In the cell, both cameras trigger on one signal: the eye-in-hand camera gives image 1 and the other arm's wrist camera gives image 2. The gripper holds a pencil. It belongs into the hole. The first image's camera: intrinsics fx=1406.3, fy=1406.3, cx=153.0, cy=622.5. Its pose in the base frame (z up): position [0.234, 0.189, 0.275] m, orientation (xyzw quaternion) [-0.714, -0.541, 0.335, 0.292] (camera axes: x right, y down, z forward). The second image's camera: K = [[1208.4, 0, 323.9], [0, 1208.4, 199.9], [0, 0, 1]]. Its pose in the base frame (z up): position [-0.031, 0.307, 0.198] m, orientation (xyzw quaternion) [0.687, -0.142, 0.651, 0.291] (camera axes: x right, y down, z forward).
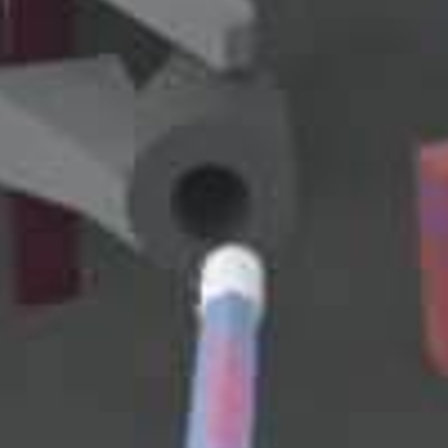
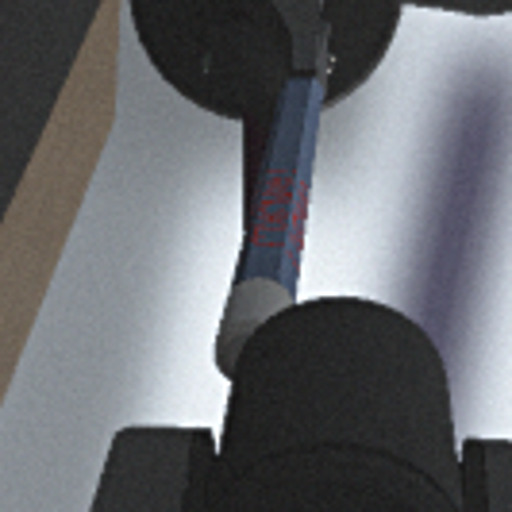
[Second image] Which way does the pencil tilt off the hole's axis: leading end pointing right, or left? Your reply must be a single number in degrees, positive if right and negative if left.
0
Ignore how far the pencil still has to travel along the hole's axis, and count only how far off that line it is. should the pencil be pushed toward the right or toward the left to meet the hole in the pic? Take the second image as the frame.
toward the right
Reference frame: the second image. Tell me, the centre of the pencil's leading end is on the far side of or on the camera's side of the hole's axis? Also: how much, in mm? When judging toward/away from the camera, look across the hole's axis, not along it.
camera's side, 3 mm
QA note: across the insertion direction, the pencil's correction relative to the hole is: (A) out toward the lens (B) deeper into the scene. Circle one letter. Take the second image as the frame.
B
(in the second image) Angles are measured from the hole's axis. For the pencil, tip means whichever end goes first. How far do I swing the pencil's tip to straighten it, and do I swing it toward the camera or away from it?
2°, away from the camera
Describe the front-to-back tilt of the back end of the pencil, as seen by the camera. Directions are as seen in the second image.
Leaning away from the camera
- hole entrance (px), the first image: (210, 204)
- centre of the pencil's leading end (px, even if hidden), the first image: (233, 271)
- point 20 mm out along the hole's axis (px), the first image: (208, 274)
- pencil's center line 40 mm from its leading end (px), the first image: (220, 431)
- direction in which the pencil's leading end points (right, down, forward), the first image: [0.08, -0.64, 0.76]
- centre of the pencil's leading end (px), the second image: (250, 359)
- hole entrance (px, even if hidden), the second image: (339, 393)
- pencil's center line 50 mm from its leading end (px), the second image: (282, 194)
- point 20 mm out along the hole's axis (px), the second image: (342, 304)
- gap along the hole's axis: 0 mm
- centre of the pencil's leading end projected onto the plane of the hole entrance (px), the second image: (250, 360)
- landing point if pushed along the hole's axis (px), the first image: (233, 270)
